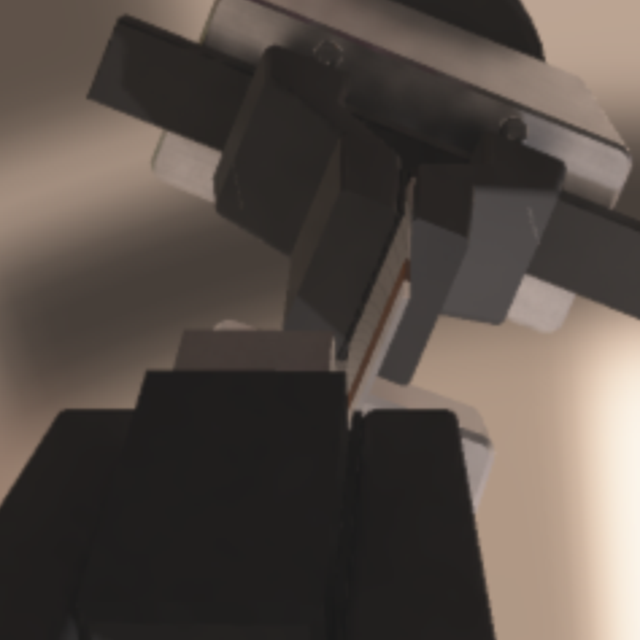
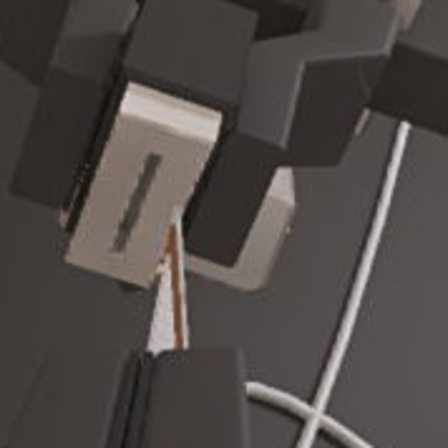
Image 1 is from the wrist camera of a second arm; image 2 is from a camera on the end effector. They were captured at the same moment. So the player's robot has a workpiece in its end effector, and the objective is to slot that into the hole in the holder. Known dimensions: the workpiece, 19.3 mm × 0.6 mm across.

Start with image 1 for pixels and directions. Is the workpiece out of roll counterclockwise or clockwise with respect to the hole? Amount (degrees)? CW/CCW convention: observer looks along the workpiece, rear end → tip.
22.3 deg counterclockwise

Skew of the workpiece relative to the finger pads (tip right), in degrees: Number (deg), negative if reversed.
0.0

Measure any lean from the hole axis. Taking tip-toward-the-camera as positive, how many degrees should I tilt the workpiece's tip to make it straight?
-21.9 degrees

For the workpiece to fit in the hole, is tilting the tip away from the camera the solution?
Yes

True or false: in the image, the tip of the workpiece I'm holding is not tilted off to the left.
False

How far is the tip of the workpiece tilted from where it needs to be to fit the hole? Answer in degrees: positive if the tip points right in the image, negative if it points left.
-2.2°

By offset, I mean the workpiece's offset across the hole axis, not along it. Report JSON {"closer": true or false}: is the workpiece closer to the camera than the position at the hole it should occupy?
{"closer": false}

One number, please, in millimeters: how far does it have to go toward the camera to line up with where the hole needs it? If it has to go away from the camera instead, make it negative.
+3 mm
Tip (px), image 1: [367, 387]
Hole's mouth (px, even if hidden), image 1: [272, 457]
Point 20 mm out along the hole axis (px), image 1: [299, 287]
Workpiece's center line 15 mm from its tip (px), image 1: [375, 321]
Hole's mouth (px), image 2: [134, 207]
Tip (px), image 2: [181, 282]
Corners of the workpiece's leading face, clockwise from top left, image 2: [174, 207], [180, 207], [188, 355], [183, 356]
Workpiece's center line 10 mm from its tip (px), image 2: [172, 338]
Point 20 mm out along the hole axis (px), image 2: [90, 353]
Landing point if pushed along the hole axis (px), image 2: [200, 204]
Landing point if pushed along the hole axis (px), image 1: [360, 492]

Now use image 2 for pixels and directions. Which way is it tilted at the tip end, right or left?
left

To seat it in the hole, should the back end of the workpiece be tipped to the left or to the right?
left
